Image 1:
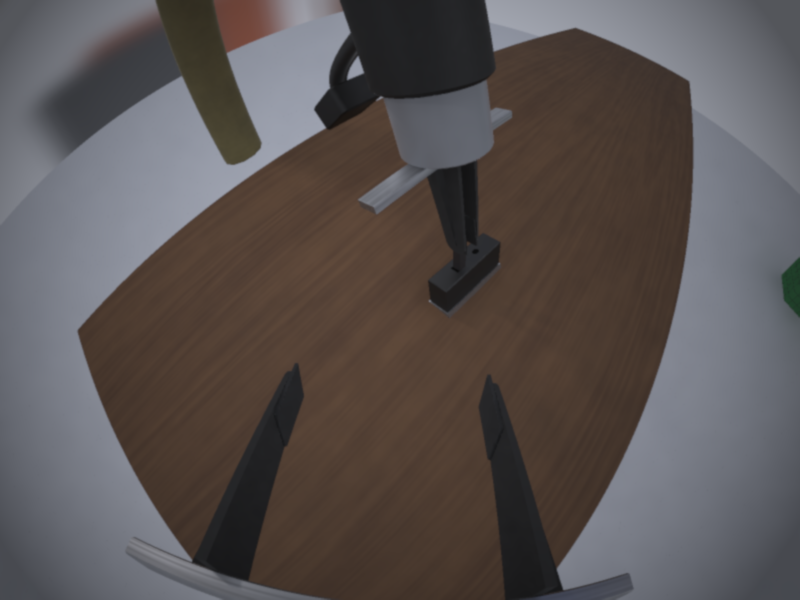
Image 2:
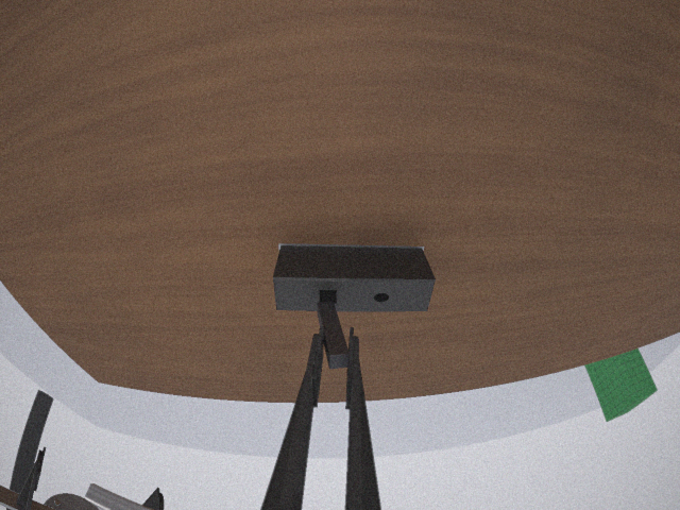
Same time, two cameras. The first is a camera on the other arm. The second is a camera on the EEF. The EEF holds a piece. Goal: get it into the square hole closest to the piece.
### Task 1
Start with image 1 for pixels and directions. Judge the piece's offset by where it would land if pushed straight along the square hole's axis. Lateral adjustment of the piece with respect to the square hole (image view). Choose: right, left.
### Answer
Left
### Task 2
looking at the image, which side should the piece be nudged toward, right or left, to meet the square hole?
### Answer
left
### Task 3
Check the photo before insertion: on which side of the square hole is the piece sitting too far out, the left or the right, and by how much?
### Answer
The right, 2 mm
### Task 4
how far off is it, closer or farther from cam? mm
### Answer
closer, 3 mm
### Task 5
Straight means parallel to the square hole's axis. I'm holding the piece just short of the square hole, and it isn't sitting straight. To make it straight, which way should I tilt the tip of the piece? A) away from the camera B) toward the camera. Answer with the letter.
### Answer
A
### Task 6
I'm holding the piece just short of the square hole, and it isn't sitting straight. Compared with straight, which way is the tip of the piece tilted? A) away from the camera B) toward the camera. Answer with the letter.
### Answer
B
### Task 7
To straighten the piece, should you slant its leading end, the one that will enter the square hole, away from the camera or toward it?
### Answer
away
